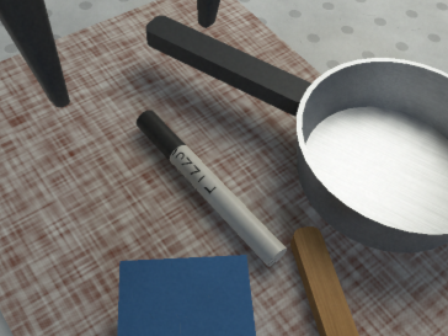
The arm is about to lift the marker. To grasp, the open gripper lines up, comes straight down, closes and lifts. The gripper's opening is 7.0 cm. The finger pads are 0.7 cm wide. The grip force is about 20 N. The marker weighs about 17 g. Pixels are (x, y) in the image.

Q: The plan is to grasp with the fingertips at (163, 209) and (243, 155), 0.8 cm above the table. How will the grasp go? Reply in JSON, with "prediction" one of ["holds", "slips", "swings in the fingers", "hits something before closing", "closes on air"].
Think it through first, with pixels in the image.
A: Way in: clear.
The fingers overlap it by 0.8 cm from their tips.
Width at the pads: 1.5 cm
Once gripped, the pads press on it head-on.
Weight: about 17 g
Center of mass: (205, 182), 0.0 cm horizontally from the middle of where it's gripped
The pads can hold that.
Answer: {"prediction": "holds"}
